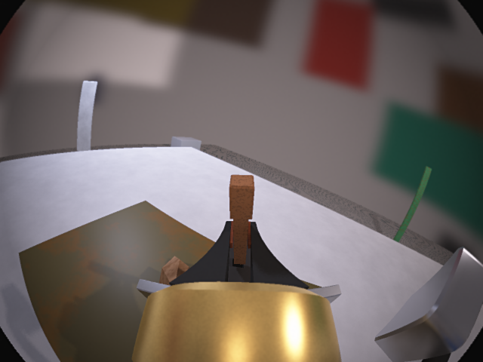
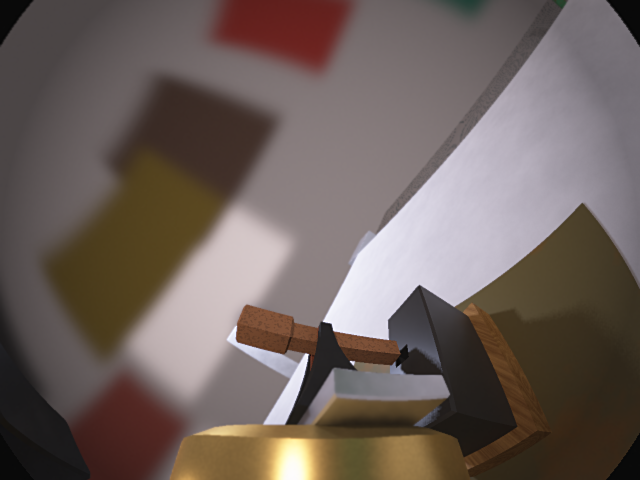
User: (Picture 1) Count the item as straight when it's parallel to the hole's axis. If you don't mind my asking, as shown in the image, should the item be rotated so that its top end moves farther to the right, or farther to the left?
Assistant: Its top end should move 9° farther to the right.
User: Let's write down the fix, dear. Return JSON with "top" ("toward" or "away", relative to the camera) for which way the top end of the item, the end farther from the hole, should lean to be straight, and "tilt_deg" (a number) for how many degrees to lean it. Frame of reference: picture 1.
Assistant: {"top": "away", "tilt_deg": 16}
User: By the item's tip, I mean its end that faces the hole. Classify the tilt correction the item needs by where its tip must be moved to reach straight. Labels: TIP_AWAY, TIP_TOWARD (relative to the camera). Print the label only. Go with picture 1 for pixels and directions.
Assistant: TIP_TOWARD
